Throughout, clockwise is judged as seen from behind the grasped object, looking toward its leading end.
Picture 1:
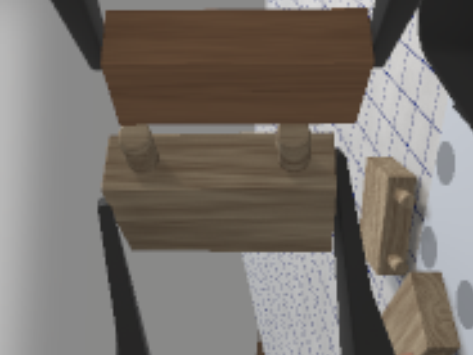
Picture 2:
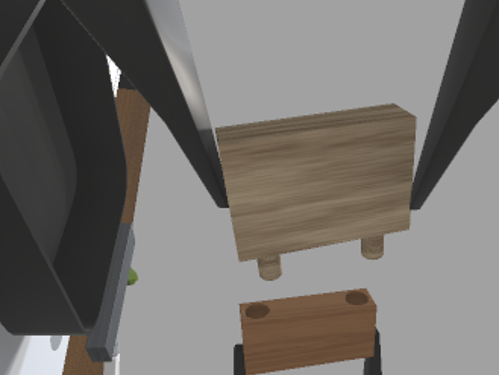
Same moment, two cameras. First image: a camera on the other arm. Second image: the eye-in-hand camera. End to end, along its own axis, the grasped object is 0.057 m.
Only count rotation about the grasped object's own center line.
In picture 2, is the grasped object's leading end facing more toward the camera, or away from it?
away

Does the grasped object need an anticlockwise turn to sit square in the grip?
no

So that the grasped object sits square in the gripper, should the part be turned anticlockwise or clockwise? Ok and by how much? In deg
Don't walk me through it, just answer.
15° clockwise

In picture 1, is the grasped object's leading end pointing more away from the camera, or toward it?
toward
